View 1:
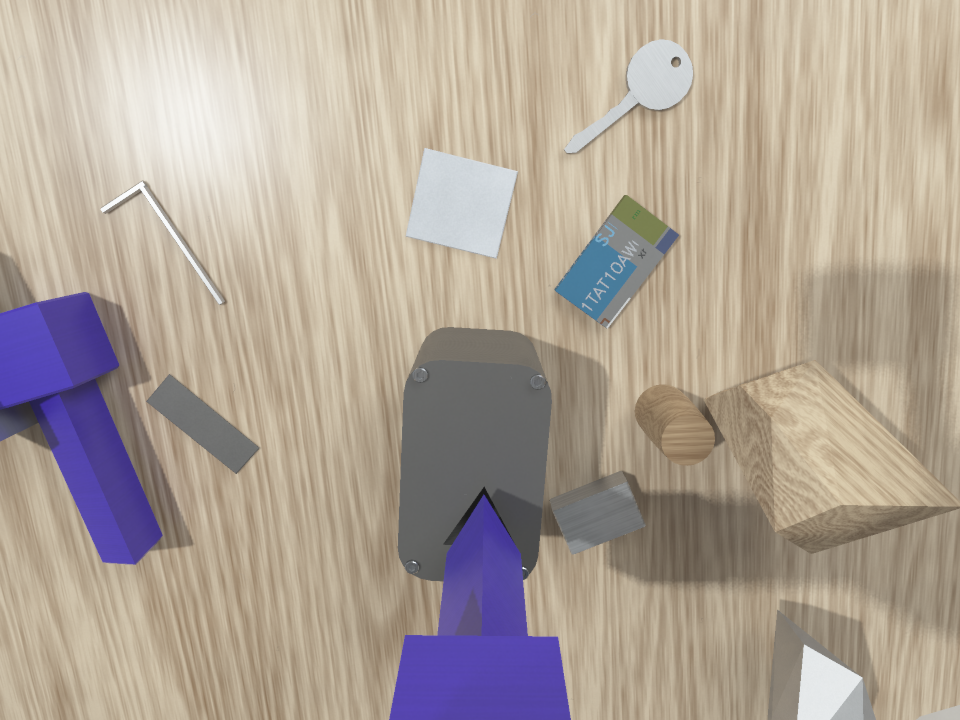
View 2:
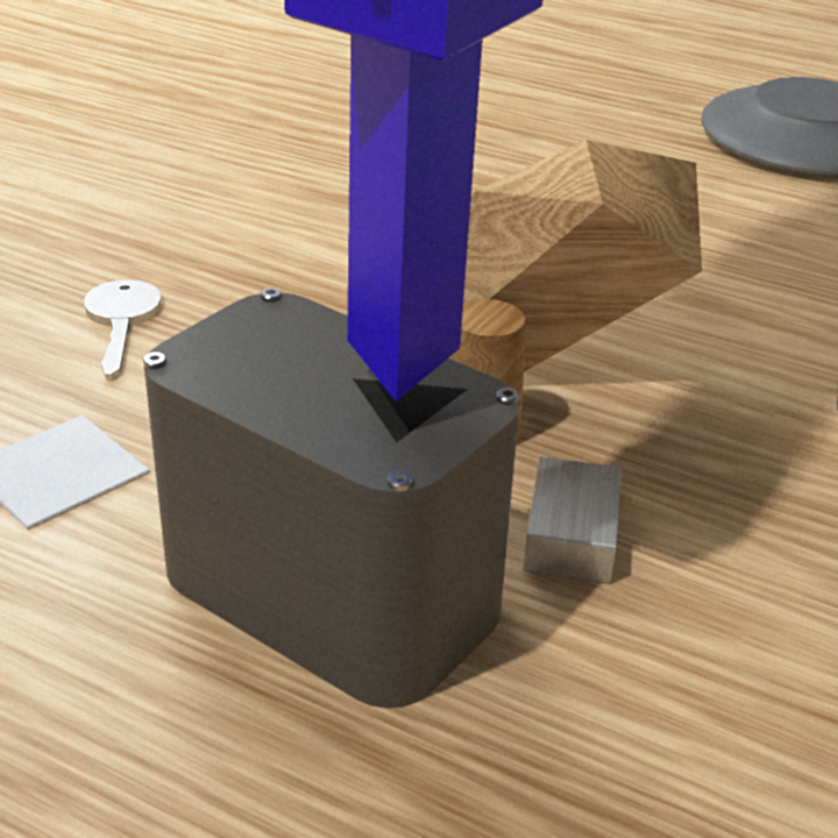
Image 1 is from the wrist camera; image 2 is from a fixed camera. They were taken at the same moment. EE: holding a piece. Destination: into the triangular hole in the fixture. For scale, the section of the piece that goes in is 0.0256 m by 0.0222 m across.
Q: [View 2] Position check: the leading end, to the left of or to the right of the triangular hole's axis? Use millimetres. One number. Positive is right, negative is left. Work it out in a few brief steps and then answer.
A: Leading end at (401, 367), triangular hole at (405, 402)
Gap along the axis ≈ 8.2 mm
Pushed straight in, it lands at (400, 398)
Its miss has a component of 5.6 px left
Scale that way ≈ 4.45 px/mm
Offset = 5.6 / 4.45 = 1.3 mm
Final answer: -1.3
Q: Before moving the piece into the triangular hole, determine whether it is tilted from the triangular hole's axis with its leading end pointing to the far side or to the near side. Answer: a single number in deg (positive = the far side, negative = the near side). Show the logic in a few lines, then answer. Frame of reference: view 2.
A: If it were straight, the piece would be seen about 57° from end-on
It's seen about 56° from end-on
Its rear end leans 57 - 56 = 1° to the near side, so its leading end points to the far side
Final answer: 1
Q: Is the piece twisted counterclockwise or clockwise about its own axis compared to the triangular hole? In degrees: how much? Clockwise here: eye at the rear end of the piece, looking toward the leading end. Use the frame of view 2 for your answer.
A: 3° counterclockwise
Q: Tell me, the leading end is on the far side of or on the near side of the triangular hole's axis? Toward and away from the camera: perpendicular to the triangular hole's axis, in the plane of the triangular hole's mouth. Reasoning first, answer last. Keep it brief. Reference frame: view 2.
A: View 2: leading end at (401, 367), triangular hole at (405, 402)
View 1: leading end at (483, 532), triangular hole at (481, 526)
Let g be the gap along the axis, d the offset away from view 2's camera, and s the offset to the right in view 2
s ≈ -1.3 mm
In view 2 it looks 7.8 mm out along the axis: 0.82 g + 0.57 d = 7.8
In view 1 it looks 0.8 mm across the axis (right is positive): 0.84 d + 0.54 s = 0.8
Solving: g = 8.3 mm, d = 1.8 mm
Final answer: Far side
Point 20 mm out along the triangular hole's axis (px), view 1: (481, 554)
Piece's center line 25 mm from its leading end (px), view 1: (483, 571)
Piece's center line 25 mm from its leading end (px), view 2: (405, 268)
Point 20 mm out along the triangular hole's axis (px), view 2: (408, 326)
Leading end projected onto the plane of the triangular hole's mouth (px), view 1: (483, 521)
